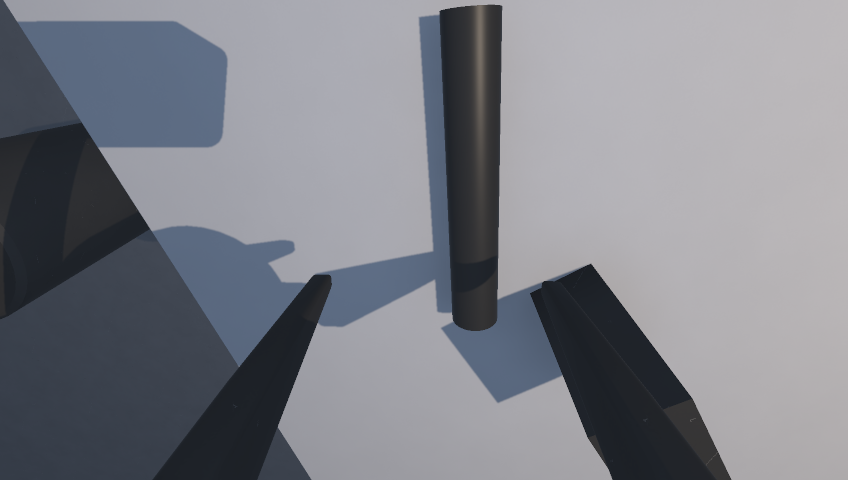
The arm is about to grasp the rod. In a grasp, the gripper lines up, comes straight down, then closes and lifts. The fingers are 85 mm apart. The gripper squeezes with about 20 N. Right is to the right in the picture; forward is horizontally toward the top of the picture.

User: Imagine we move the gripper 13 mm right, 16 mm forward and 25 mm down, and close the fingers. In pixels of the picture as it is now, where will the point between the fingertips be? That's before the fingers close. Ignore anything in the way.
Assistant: (465, 224)

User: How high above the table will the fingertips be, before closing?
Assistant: 28 mm

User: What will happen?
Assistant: The fingers miss it, and close on air.

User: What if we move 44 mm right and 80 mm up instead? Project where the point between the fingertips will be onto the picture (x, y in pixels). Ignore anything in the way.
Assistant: (639, 479)

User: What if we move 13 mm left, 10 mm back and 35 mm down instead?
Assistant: (410, 264)

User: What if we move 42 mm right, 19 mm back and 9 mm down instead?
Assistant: (530, 311)

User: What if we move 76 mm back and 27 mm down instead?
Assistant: (434, 377)

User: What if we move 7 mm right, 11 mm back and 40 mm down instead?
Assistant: (450, 260)

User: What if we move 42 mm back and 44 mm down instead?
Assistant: (434, 307)

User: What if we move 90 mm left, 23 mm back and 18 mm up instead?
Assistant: (206, 353)

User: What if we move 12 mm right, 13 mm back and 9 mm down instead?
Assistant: (462, 299)
